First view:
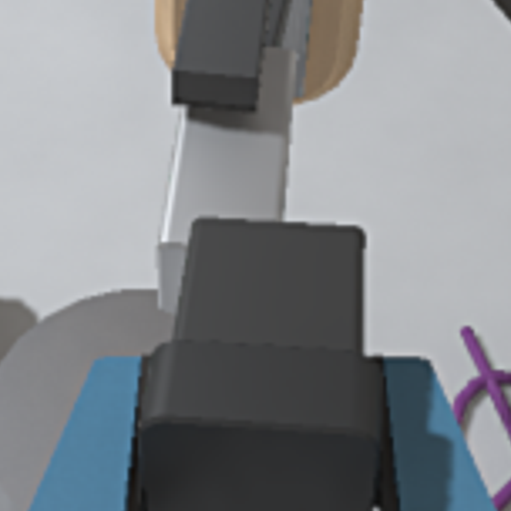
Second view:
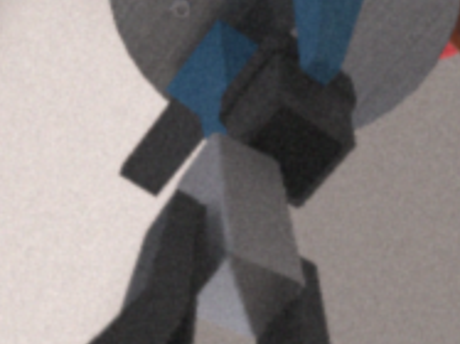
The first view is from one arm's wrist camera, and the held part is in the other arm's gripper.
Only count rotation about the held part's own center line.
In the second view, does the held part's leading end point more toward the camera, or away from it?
Away
